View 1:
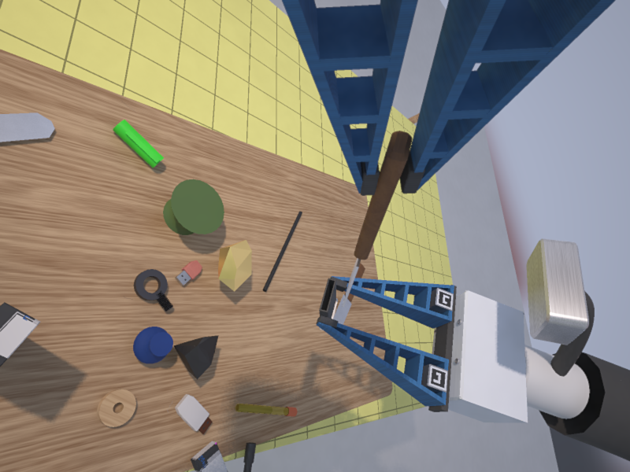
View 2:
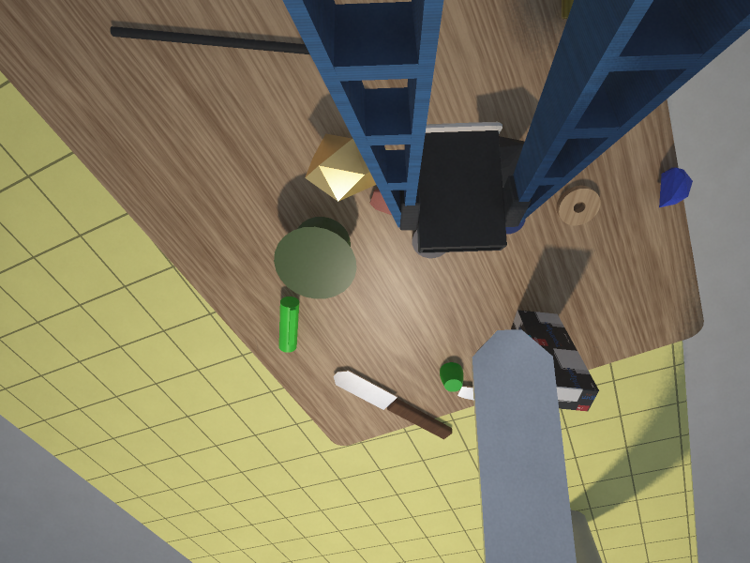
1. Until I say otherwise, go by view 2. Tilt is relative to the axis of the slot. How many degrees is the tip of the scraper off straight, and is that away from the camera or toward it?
6.5°, away from the camera
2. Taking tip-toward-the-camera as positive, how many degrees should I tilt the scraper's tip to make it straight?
6.5 degrees
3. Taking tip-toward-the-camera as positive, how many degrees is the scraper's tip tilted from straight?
-6.5 degrees
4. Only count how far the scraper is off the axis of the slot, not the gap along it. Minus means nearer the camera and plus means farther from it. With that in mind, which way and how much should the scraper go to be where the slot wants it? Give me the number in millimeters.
+13.6 mm
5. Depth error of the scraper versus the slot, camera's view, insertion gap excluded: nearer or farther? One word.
nearer
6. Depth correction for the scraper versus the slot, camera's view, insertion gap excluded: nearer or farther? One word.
farther
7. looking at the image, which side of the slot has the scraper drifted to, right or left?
right
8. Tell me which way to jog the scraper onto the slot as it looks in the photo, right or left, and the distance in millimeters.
Left, 13.3 millimeters
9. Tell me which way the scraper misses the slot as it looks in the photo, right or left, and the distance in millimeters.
Right, 13.3 millimeters
